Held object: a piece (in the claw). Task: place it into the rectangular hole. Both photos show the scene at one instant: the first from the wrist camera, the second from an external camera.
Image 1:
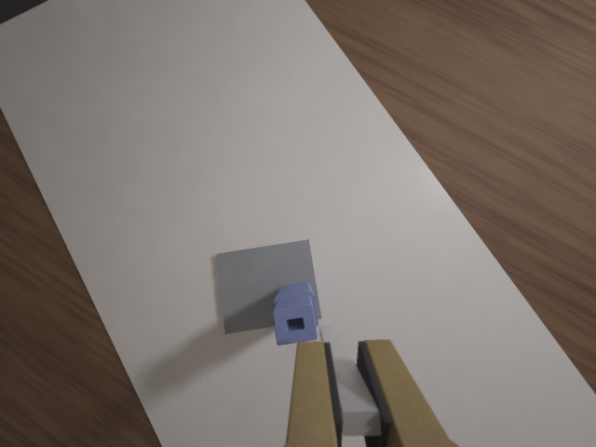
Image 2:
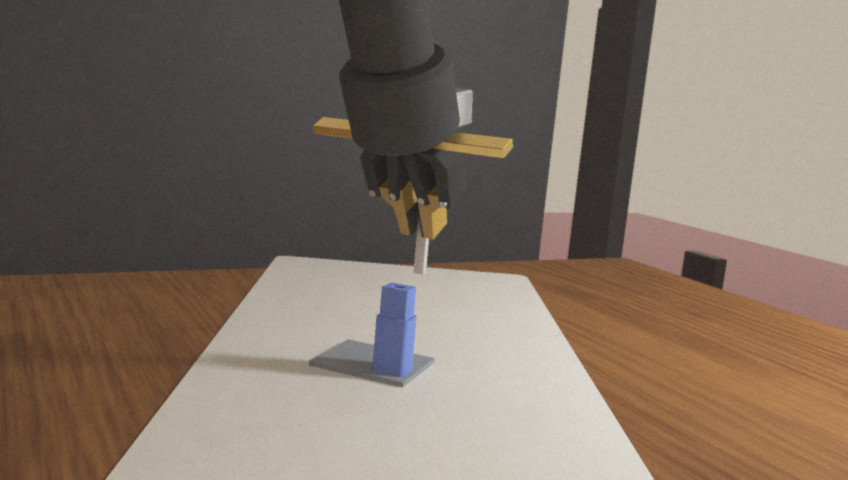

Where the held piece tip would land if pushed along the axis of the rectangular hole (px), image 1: [324, 321]
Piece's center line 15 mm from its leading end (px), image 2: [421, 251]
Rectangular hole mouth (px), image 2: [399, 286]
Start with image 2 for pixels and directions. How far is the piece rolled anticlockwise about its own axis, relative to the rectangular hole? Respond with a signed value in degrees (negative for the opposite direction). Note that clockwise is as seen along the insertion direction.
-7.1
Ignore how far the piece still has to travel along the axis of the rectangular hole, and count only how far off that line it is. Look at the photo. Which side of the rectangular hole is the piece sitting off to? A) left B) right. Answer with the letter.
B
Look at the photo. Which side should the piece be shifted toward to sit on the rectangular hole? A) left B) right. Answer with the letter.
A
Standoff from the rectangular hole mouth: 11.5 mm
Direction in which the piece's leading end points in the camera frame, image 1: [0.01, 0.13, 0.99]
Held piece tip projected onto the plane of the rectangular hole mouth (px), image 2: [418, 290]
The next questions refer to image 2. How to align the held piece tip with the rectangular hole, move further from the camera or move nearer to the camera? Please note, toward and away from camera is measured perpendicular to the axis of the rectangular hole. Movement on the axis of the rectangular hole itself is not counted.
Further
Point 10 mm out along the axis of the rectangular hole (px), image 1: [294, 332]
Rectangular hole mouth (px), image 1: [294, 324]
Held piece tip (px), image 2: [419, 273]
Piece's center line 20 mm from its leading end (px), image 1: [336, 353]
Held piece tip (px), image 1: [328, 330]
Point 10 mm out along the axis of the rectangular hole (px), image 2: [400, 272]
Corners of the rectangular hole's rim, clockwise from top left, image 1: [285, 320], [302, 317], [304, 329], [287, 331]
